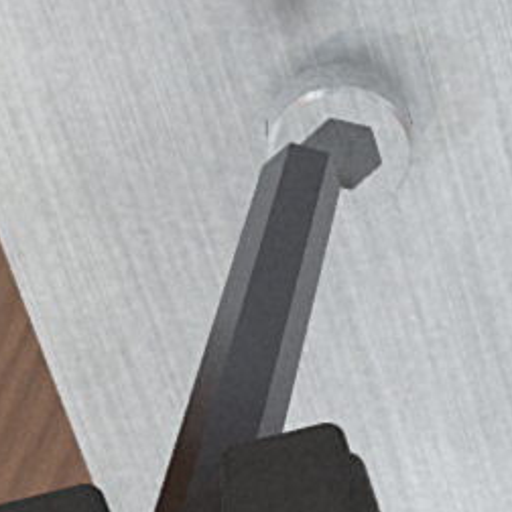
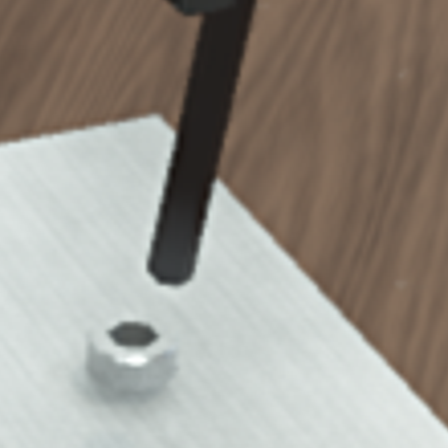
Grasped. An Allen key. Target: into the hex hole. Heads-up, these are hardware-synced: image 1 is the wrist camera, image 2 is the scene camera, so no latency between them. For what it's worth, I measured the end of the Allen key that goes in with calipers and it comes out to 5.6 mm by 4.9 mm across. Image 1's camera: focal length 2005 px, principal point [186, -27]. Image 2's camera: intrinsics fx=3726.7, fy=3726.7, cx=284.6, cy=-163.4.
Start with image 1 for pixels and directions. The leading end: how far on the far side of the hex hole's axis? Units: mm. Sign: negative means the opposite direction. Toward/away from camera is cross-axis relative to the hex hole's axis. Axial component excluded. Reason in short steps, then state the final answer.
Image 1: leading end at [302, 174], hex hole at [340, 154]
Image 2: leading end at [168, 276], hex hole at [133, 334]
Let g be the gap along the axis, d the offset away from image 1's camera, and s the offset to the right in image 1
s ≈ -2.9 mm
In image 1 it looks 1.2 mm out along the axis: 0.48 g + 0.88 d + 0.02 s = 1.2
In image 2 it looks 6.8 mm out along the axis: 0.85 g + 0.52 d - 0.13 s = 6.8
Solving: g = 10.0 mm, d = -4.0 mm
So: -4.0
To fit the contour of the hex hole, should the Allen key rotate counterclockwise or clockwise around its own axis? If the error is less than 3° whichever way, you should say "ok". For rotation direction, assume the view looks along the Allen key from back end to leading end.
ok
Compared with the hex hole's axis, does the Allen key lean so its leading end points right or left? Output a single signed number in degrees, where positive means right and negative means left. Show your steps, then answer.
Leading end at [302, 174]
30 mm back along its center line: [229, 438]
If it were straight, that would be at [311, 440]
The difference has a component of 82.4 px left
At about 17.99 px/mm, that's 82.4 / 17.99 = 4.6 mm
Its back end leans asin(4.6 / 30) = 9° that way, so its leading end points right
So: 9
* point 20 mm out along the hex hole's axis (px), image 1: [351, 301]
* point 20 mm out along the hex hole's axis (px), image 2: [140, 187]
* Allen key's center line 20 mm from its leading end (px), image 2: [202, 125]
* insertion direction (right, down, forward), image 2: [-0.06, 0.91, 0.42]
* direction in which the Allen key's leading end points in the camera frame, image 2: [-0.21, 0.90, 0.38]
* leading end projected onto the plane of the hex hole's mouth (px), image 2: [164, 351]
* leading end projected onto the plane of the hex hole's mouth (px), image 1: [299, 106]
